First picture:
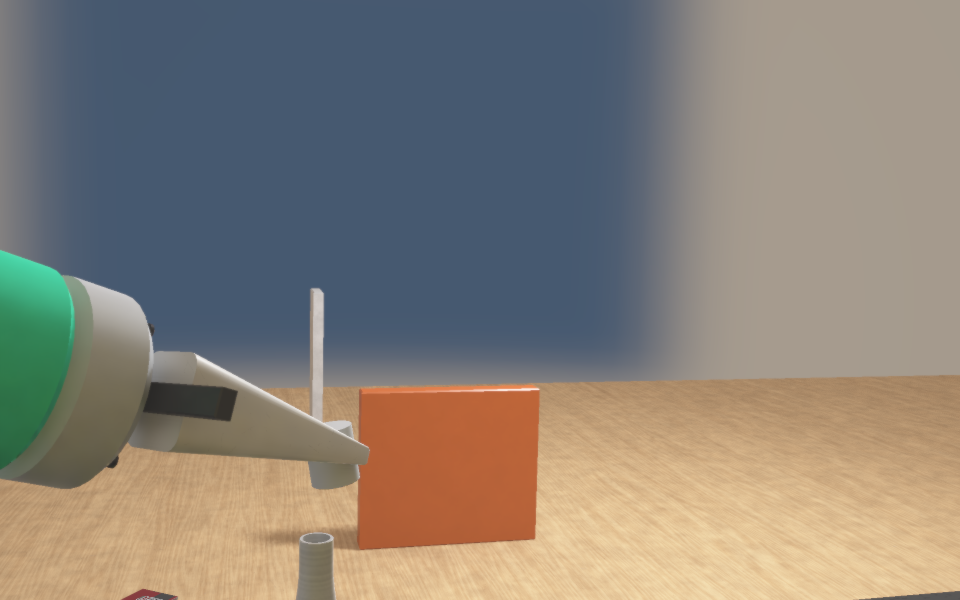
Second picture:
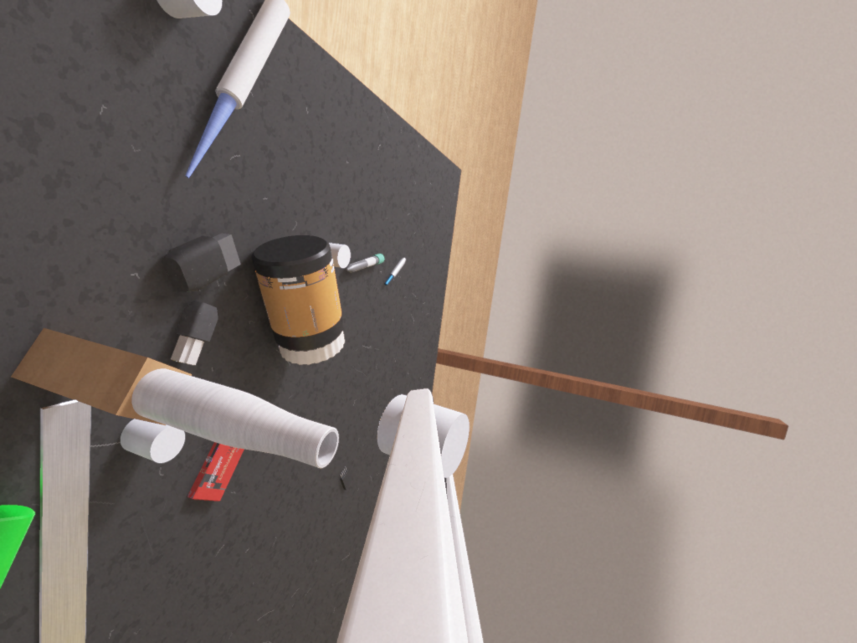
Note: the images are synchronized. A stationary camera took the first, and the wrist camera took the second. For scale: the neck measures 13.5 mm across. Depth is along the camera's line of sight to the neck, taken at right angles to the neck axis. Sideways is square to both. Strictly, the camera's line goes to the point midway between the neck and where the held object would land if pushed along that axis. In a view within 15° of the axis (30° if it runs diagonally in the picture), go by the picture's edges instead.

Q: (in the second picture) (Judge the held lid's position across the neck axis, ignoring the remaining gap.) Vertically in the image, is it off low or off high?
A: High

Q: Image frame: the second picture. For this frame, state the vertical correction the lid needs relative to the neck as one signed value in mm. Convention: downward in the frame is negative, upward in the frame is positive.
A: -13.6 mm

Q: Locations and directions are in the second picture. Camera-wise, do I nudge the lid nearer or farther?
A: nearer

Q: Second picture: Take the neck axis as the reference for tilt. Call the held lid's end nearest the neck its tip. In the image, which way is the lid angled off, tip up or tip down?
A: Tip up

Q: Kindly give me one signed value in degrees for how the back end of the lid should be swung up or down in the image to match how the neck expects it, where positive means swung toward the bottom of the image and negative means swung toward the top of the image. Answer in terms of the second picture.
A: -4°

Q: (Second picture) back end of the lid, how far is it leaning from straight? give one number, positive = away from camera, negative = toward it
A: -9°

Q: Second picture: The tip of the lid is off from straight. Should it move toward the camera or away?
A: toward
